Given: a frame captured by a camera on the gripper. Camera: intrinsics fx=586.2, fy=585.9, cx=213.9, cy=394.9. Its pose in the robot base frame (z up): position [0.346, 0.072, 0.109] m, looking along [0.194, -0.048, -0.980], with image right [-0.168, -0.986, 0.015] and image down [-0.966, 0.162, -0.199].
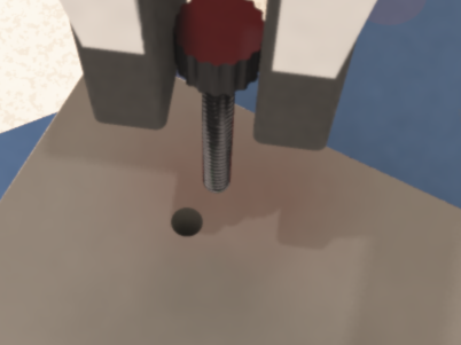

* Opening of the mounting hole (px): [186, 222]
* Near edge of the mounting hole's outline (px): [187, 236]
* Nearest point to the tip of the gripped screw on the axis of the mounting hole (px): [184, 178]
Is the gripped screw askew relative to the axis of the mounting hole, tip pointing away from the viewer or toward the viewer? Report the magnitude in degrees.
4° toward
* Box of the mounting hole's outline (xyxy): [171, 207, 202, 236]
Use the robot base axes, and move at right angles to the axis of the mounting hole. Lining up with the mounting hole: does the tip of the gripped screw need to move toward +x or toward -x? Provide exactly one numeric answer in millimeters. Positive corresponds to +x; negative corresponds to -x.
+1
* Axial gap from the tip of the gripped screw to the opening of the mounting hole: 13 mm
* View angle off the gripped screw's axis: 35°
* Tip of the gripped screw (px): [216, 181]
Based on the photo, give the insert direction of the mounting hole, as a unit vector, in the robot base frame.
[0.00, 0.00, -1.00]
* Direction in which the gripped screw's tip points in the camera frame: [-0.01, 0.26, 0.96]
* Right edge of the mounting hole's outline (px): [202, 221]
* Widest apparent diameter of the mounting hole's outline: 32 px
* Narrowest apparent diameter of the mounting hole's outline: 29 px
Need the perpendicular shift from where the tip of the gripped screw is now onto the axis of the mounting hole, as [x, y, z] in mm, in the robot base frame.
[1.2, 4.5, 0.0]
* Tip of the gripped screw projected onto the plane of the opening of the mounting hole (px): [215, 224]
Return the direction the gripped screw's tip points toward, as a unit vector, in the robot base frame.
[-0.06, 0.01, -1.00]
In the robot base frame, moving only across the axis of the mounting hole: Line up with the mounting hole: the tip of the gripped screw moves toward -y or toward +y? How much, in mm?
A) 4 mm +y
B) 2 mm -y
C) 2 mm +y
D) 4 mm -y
A
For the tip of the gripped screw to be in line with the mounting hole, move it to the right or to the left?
Left
